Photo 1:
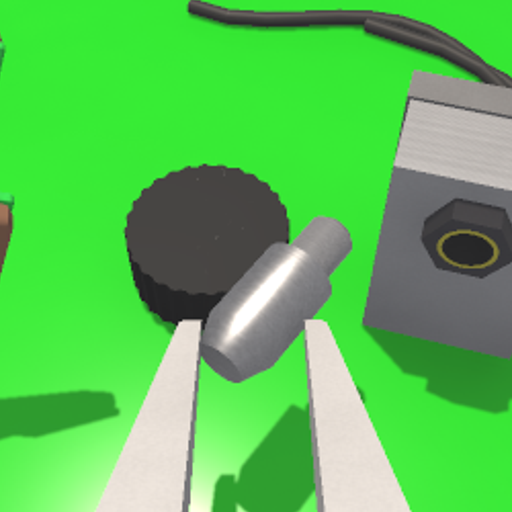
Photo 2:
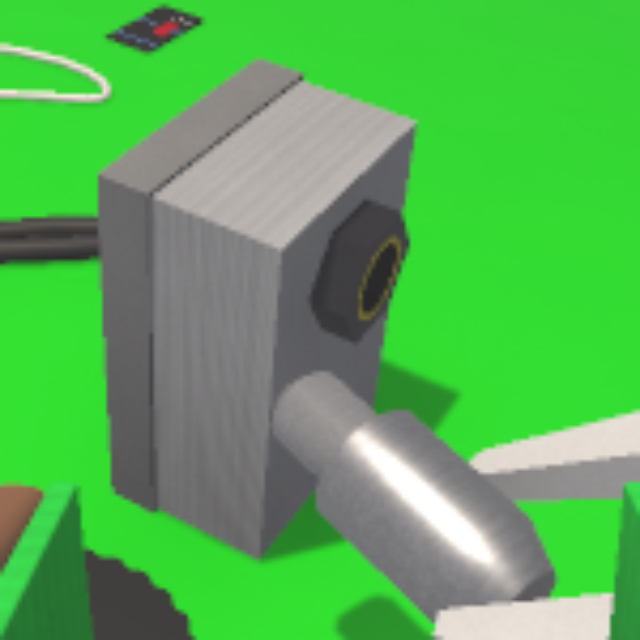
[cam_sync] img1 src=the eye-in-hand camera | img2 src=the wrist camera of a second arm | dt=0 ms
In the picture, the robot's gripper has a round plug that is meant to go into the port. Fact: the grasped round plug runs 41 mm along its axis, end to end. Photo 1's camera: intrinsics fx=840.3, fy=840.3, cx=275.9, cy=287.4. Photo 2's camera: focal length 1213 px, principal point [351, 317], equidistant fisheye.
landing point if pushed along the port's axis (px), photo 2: [277, 389]
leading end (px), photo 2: [297, 398]
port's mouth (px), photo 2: [379, 279]
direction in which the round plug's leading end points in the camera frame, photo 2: [-0.64, -0.55, 0.53]

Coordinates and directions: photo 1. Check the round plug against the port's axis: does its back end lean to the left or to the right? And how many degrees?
left, 21°
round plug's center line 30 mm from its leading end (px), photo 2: [455, 546]
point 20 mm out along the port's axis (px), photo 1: [454, 324]
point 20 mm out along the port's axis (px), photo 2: [502, 329]
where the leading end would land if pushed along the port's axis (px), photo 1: [338, 220]

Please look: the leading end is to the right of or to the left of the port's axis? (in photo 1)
left

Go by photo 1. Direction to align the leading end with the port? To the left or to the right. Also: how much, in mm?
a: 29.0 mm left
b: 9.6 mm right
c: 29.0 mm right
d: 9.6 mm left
c
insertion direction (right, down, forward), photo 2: [-0.88, -0.37, 0.31]
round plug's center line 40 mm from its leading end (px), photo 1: [224, 358]
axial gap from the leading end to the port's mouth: 2.9 mm
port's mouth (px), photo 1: [467, 249]
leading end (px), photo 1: [335, 230]

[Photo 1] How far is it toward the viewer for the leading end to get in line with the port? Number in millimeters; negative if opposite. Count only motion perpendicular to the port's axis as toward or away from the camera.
-0.5
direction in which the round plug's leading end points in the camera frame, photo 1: [0.59, -0.67, 0.45]
